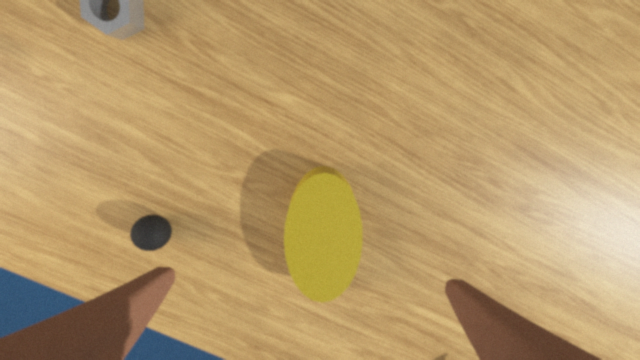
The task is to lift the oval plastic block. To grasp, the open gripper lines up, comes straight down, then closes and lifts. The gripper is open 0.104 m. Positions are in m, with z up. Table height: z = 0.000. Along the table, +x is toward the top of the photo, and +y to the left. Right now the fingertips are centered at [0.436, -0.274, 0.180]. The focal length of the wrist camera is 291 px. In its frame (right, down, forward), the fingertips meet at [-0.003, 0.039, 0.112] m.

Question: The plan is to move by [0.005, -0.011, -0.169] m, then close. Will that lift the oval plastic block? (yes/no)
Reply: no

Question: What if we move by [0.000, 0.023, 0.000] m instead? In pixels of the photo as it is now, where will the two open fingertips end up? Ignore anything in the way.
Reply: [114, 274] and [385, 286]

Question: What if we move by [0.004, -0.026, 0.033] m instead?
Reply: [209, 330] and [592, 345]
